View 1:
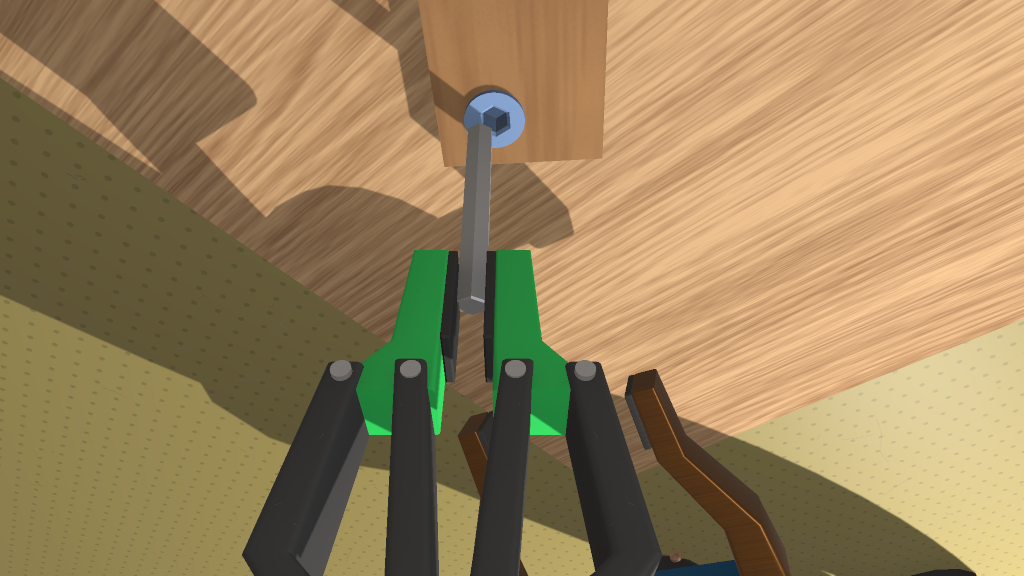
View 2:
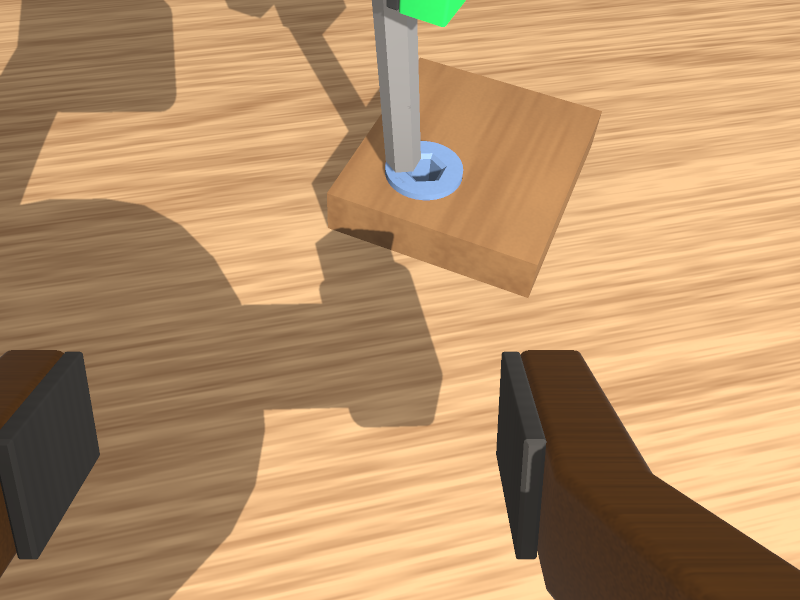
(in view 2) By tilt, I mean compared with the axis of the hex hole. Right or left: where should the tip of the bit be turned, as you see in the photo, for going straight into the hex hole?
left
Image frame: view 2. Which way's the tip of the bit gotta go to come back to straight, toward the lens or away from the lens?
Toward
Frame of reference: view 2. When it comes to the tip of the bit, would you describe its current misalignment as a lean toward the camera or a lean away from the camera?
Away
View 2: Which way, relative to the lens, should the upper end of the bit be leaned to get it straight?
Away from the lens
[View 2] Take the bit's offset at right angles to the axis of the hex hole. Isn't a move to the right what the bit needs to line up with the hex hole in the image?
Yes
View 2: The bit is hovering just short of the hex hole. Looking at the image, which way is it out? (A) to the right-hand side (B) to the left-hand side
B
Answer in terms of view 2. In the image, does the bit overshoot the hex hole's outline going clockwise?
Yes.
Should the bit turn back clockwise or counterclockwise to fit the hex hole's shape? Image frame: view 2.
counterclockwise
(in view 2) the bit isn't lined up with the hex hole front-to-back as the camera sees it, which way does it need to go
back, away from the camera
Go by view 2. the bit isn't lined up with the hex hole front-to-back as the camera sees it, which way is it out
forward, toward the camera
